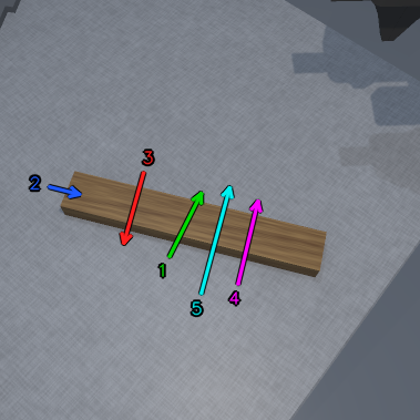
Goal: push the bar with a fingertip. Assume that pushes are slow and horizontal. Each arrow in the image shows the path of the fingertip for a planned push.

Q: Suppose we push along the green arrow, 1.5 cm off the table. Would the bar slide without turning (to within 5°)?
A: No
